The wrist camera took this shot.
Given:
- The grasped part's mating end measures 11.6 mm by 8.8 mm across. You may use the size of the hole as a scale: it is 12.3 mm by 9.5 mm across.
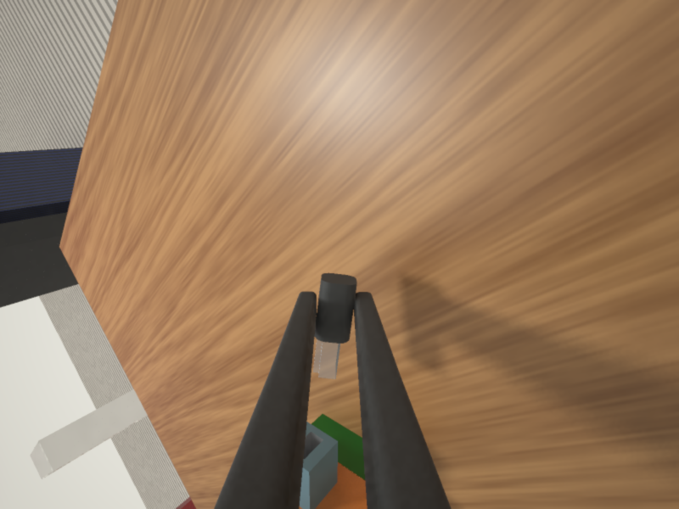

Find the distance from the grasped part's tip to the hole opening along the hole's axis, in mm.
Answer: 38 mm
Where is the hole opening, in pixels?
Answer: (307, 444)
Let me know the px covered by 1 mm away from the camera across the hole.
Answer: 2.0
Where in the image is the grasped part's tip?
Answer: (327, 370)
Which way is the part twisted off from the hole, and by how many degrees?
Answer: Counterclockwise, 38°
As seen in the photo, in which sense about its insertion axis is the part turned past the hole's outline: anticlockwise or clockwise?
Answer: anticlockwise
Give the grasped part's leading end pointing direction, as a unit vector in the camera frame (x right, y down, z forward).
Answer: [-0.12, 0.97, 0.21]
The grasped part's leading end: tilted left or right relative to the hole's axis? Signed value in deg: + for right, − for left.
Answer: -7
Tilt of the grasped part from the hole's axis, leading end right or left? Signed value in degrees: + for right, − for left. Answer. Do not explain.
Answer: -7
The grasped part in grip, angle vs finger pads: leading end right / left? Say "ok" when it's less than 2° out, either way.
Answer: left
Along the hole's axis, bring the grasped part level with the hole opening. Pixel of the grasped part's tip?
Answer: (327, 442)
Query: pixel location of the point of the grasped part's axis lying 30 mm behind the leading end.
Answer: (336, 298)
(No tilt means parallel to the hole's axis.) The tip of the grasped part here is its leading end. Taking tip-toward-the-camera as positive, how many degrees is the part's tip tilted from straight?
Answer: 9 degrees
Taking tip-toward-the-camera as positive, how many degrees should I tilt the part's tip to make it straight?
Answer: -9 degrees
